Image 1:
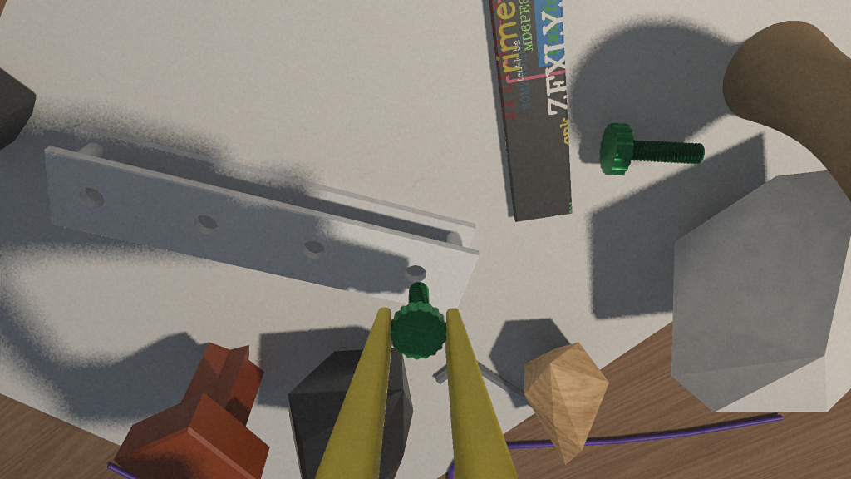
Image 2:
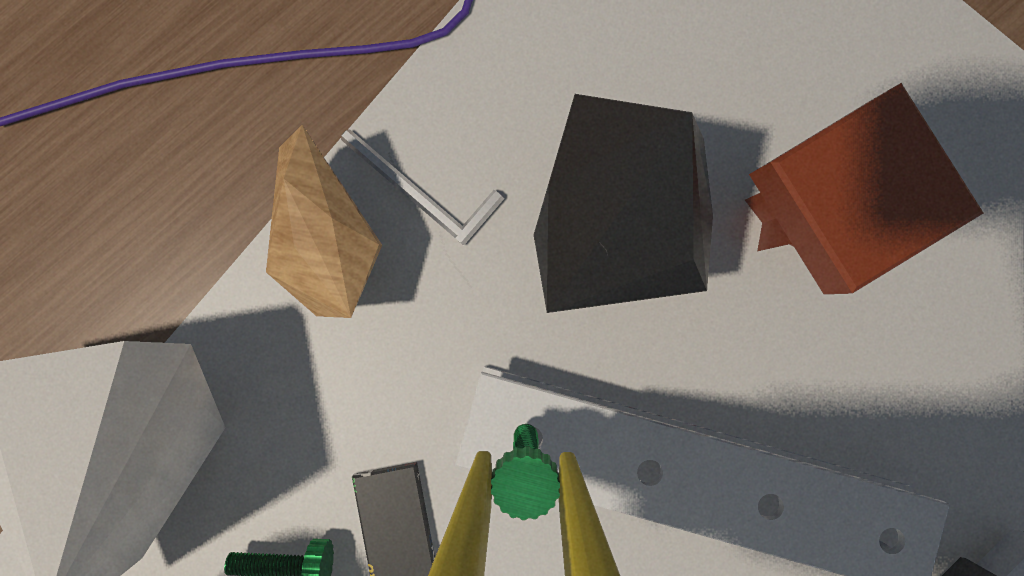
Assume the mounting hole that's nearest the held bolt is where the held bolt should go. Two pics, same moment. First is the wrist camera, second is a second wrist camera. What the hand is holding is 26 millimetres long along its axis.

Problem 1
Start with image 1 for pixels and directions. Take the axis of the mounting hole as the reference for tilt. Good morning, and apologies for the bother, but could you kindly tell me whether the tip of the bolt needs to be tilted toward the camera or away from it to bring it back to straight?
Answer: Toward
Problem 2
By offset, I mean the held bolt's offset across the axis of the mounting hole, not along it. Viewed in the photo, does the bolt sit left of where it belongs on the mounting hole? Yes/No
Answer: No
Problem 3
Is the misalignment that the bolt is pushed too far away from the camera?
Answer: Yes
